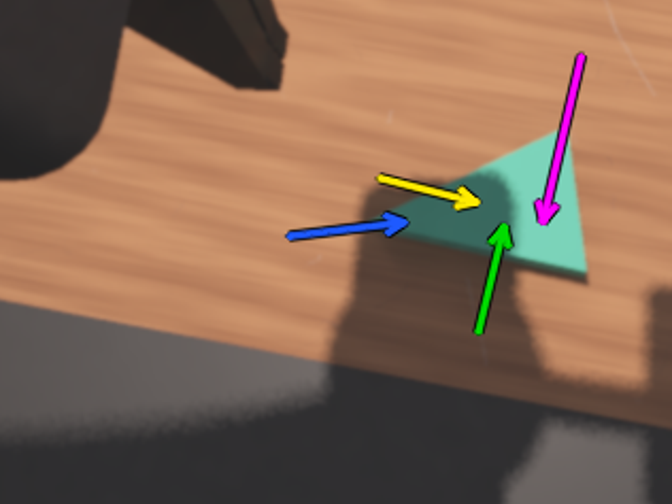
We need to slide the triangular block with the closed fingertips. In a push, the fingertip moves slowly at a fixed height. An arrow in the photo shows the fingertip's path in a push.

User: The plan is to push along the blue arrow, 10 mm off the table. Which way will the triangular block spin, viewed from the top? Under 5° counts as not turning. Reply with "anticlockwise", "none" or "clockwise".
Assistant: none
